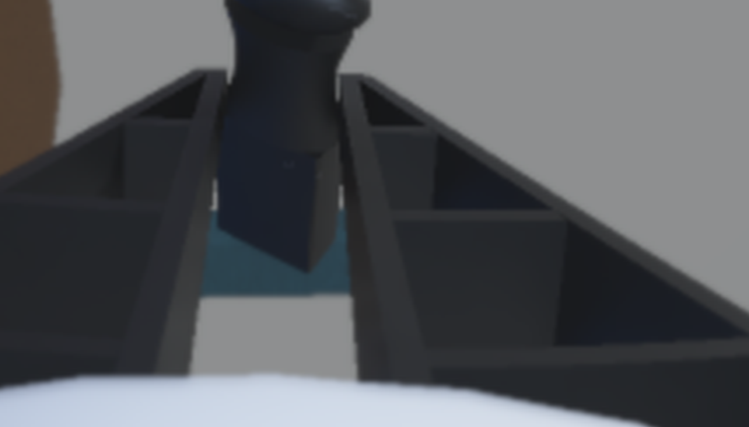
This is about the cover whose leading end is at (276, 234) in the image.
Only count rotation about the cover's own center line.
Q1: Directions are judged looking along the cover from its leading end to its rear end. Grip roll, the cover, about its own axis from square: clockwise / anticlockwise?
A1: anticlockwise
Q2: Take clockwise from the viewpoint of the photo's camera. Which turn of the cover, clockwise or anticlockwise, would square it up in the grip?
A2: anticlockwise
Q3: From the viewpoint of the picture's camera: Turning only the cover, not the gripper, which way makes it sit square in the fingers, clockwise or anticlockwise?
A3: anticlockwise
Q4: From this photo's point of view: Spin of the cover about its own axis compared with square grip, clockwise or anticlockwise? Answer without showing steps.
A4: clockwise
